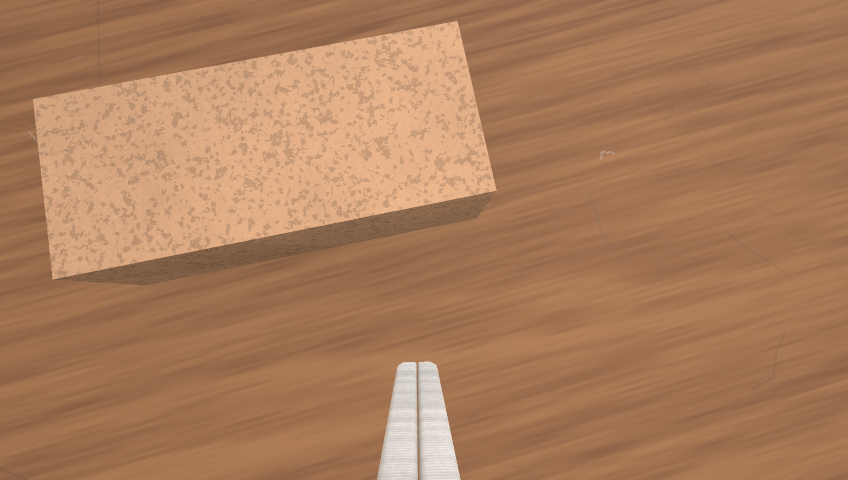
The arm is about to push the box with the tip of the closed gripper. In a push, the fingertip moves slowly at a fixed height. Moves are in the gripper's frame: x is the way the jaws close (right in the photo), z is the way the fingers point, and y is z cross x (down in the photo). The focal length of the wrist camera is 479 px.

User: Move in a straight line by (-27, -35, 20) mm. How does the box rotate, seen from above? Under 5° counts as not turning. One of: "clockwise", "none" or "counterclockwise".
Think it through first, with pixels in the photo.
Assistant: The push goes from (417, 374) to (291, 185).
In the photo, it goes mostly up.
The center of mass is at (285, 166). Projected to the push's height, it's at (276, 158).
The push's line passes through the center of mass.
Pushing up, through the center of mass, slides it with almost no turn.
Answer: none

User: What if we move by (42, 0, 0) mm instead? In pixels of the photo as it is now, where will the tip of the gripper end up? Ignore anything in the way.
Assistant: (618, 370)

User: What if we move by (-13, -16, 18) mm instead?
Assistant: (357, 265)

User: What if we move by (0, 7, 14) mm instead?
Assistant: (416, 360)

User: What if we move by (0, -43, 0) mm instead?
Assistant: (414, 170)

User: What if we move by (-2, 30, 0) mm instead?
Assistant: (407, 478)

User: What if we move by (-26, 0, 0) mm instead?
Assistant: (291, 376)
